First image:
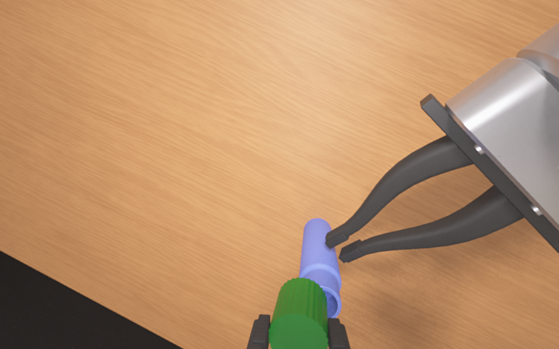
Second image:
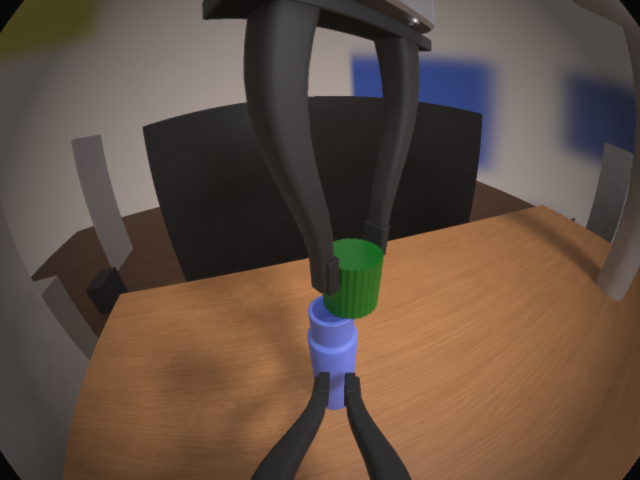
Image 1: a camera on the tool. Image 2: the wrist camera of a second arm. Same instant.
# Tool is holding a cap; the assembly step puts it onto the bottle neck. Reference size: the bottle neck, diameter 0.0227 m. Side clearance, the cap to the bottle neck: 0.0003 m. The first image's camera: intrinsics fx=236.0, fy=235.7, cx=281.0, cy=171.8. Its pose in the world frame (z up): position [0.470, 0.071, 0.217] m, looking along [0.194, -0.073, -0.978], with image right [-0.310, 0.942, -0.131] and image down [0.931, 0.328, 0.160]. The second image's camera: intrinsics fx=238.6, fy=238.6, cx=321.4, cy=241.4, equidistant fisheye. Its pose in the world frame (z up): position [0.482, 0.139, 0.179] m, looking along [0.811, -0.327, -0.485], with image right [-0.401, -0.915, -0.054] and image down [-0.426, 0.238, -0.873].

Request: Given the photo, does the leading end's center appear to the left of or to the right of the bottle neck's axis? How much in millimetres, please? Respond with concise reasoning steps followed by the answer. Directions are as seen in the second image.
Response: Leading end at [350, 299], bottle neck at [331, 308]
Gap along the axis ≈ 0.6 mm
Pushed straight on, it lands at [350, 300]
Its miss has a component of 19.0 px to the right
Scale that way ≈ 2.04 px/mm
Offset = 19.0 / 2.04 = 9.3 mm
Answer: Right, 9.3 mm
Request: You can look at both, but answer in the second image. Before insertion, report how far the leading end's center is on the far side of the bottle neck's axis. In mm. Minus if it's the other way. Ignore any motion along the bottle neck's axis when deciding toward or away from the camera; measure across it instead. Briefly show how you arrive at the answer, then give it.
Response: The second image: leading end at [350, 299], bottle neck at [331, 308]
The first image: leading end at [302, 299], bottle neck at [320, 304]
Let g be the gap along the axis, d the offset away from the second image's camera, and s the offset to the right in the second image
s ≈ 9.3 mm
In the second image it looks 3.9 mm out along the axis: 0.71 g + 0.71 d - 0.04 s = 3.9
In the first image it looks -10.1 mm across the axis (right is positive): -0.75 d - 0.66 s = -10.1
Solving: g = 0.7 mm, d = 5.3 mm
Answer: +5.3
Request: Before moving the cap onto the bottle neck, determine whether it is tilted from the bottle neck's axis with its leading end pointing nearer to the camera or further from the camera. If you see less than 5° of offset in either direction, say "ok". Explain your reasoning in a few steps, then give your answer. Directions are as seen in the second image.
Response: Leading end at [350, 299]
20 mm back along its center line: [352, 266]
If it were straight, that would be at [351, 267]
The difference has a component of 0.6 px further from the camera
At about 1.29 px/mm, that's 0.6 / 1.29 = 0.5 mm
Its back end leans asin(0.5 / 20) = 1° that way, so its leading end points nearer to the camera
Answer: ok
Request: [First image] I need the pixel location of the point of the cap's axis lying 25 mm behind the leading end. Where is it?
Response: [297, 336]
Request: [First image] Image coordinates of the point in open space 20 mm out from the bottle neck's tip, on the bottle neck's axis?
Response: [322, 334]
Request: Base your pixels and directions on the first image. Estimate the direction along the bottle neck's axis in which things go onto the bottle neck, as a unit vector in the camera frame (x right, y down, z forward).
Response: [0.13, -0.16, 0.98]
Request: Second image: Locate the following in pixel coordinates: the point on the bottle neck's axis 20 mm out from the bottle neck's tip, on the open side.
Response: [330, 275]
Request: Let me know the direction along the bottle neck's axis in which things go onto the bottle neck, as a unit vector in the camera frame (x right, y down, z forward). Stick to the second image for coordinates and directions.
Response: [0.05, 0.87, 0.49]
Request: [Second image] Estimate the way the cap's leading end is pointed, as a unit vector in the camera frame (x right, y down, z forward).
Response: [0.03, 0.88, 0.47]
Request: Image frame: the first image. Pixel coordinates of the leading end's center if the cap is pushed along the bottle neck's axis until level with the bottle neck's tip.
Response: [302, 298]
